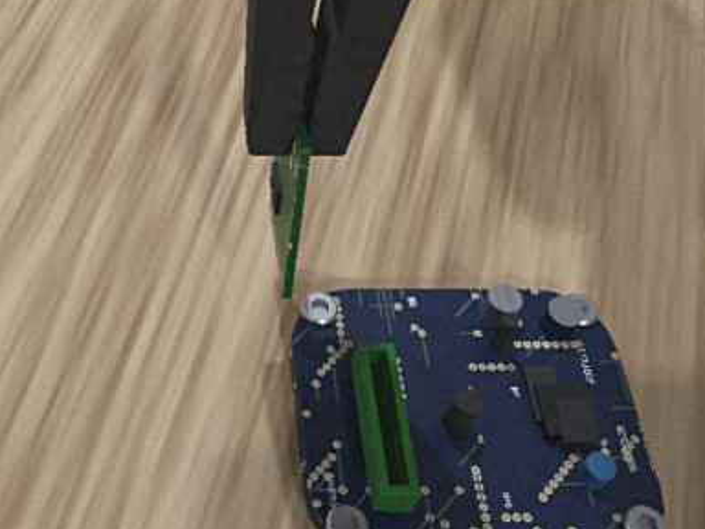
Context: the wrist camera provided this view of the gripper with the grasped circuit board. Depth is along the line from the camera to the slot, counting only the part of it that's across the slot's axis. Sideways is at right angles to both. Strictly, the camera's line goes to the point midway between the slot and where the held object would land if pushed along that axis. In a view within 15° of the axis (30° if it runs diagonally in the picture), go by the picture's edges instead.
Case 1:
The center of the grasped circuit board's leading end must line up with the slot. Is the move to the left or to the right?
right
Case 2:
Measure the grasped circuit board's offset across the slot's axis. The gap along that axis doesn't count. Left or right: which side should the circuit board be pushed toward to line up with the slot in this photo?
right
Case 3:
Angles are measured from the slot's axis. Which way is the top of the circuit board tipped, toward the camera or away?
away
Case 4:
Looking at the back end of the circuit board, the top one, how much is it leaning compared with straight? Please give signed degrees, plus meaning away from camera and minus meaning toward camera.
+8°
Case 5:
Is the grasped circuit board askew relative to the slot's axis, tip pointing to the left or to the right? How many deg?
5° right
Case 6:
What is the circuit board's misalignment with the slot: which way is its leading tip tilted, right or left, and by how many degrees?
Right, 5 degrees
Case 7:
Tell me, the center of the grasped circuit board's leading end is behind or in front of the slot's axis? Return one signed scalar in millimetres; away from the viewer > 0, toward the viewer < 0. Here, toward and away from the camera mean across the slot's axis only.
21.5
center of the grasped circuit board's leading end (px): (279, 251)
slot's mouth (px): (388, 415)
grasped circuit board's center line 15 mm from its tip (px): (286, 191)
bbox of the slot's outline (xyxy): [367, 349, 410, 486]
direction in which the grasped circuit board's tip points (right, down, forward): [0.03, 0.73, 0.69]
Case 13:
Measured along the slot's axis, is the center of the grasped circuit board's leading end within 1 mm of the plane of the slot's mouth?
no
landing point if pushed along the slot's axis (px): (276, 265)
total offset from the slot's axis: 33.9 mm
